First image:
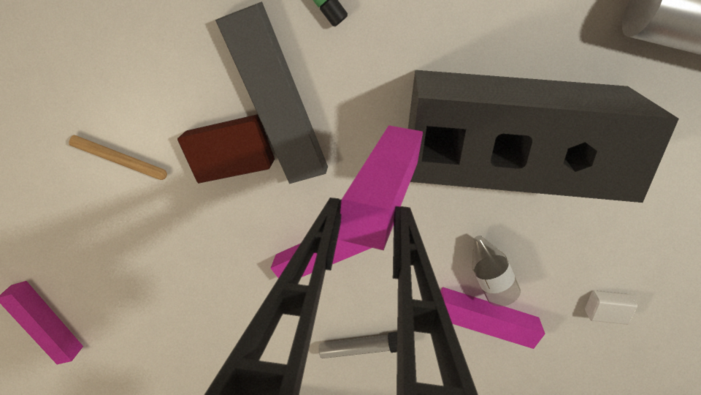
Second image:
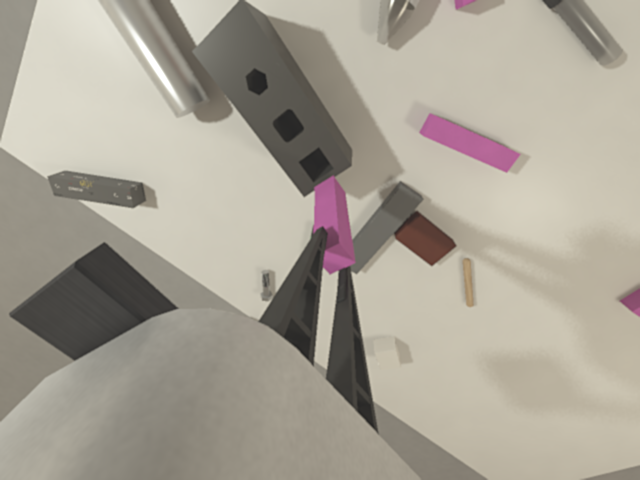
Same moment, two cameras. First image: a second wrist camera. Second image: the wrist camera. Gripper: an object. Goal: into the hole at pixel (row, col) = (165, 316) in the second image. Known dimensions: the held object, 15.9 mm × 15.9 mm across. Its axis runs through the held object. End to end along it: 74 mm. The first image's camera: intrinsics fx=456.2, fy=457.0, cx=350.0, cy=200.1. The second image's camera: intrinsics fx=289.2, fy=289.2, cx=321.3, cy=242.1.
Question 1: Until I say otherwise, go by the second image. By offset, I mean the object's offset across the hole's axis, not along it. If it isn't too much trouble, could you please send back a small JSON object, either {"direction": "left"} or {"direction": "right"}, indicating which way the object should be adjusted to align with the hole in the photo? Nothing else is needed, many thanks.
{"direction": "left"}
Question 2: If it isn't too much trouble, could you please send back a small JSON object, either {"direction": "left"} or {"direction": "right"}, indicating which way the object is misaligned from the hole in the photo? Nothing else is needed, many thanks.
{"direction": "right"}
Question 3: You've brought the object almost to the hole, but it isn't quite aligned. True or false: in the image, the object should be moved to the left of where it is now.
True
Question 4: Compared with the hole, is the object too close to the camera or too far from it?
Too far
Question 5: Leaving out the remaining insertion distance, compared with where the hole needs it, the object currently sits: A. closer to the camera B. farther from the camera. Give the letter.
B
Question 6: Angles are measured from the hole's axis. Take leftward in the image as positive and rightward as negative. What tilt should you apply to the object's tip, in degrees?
-8°
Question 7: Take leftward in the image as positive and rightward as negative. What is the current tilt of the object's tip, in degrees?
8°
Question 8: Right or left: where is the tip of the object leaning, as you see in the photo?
left
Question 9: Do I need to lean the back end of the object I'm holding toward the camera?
Yes.
